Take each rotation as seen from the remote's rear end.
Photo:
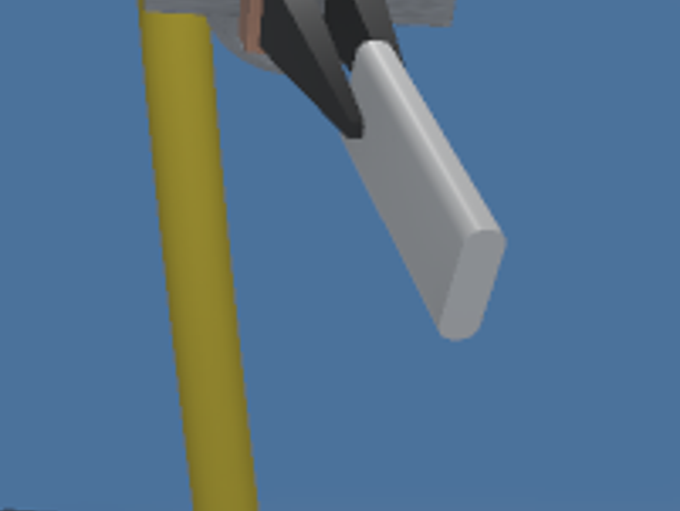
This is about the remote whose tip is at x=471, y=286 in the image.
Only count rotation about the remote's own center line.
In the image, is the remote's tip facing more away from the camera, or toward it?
Toward
